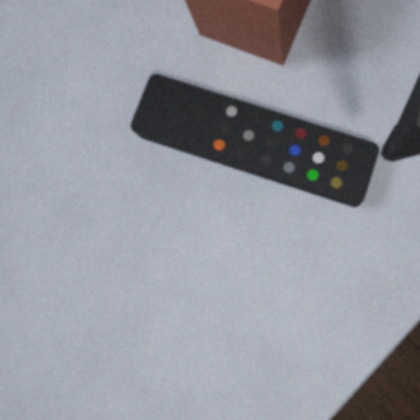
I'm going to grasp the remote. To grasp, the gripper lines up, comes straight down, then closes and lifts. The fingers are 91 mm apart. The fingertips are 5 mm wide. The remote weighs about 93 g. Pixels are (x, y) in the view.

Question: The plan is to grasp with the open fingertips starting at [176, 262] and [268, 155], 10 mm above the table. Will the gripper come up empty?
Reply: Yes.
